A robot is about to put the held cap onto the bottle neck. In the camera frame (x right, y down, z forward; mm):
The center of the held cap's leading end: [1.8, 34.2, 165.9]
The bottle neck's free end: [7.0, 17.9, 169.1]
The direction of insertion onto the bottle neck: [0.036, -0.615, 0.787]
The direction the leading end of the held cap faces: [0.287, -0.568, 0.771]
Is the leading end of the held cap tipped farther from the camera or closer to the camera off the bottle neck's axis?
farther
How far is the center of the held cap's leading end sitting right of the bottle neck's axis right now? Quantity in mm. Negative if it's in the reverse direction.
-4.7
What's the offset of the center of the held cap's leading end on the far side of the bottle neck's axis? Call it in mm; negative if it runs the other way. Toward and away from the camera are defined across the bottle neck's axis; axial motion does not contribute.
10.9
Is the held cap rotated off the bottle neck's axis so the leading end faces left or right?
right
